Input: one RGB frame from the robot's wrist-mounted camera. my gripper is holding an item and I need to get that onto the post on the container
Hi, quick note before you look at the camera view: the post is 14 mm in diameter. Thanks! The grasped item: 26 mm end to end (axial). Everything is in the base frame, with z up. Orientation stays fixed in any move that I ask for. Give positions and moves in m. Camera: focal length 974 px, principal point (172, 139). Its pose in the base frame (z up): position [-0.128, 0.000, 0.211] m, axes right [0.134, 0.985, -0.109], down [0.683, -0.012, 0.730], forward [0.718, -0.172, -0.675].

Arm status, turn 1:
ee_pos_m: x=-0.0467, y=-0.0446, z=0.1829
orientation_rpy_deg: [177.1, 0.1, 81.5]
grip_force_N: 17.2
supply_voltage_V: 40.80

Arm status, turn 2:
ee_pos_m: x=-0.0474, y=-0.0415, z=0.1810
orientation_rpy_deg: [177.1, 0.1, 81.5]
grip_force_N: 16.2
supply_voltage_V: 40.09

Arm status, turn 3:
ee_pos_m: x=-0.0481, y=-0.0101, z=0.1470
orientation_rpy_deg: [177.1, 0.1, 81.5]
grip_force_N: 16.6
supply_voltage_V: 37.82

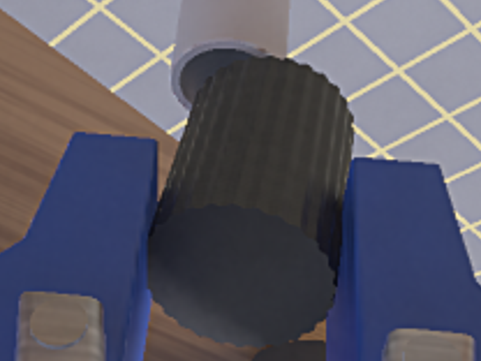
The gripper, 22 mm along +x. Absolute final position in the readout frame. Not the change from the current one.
x=-0.0261, y=-0.0101, z=0.1470

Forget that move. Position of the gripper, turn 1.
x=-0.0467, y=-0.0446, z=0.1829

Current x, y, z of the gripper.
x=-0.0481, y=-0.0101, z=0.1470

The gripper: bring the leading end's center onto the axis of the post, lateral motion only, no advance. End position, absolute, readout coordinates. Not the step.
x=-0.0506, y=-0.0154, z=0.1470
